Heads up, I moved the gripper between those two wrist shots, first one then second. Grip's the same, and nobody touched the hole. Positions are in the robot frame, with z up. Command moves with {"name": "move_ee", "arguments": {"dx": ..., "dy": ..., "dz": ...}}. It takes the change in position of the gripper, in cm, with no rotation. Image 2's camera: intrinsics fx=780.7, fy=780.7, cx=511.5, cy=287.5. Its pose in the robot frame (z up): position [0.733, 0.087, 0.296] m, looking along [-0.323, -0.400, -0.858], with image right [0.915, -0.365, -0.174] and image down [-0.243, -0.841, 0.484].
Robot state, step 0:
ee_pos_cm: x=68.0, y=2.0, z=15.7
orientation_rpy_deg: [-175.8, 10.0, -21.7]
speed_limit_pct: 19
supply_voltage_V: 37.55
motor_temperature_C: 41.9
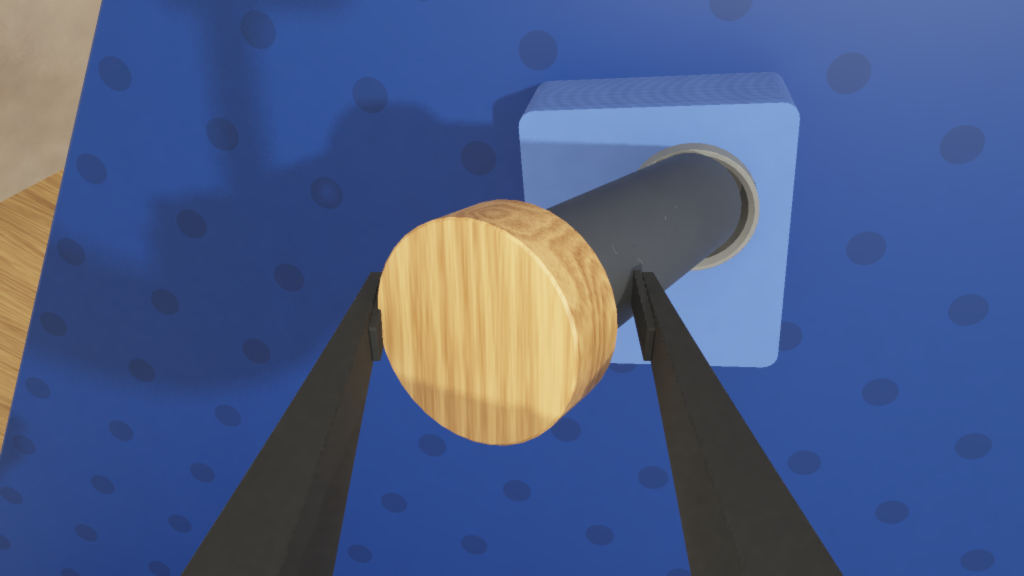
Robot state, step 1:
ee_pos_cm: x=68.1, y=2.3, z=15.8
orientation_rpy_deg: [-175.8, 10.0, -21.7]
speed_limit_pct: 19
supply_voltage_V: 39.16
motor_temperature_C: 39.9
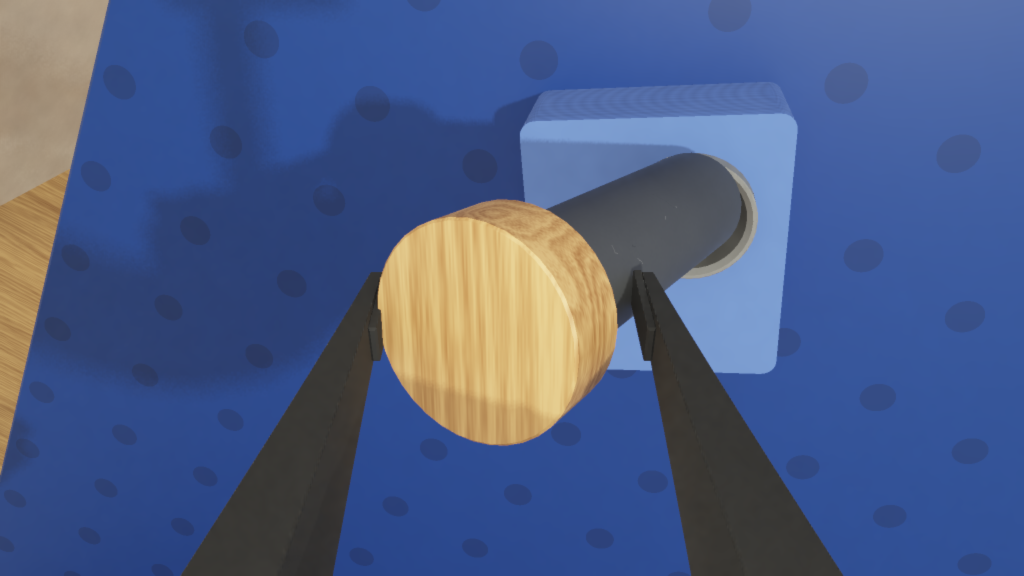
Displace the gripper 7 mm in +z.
{"name": "move_ee", "arguments": {"dx": 0.0, "dy": 0.0, "dz": 0.7}}
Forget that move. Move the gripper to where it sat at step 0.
{"name": "move_ee", "arguments": {"dx": -0.1, "dy": -0.3, "dz": -0.1}}
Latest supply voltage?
39.16 V
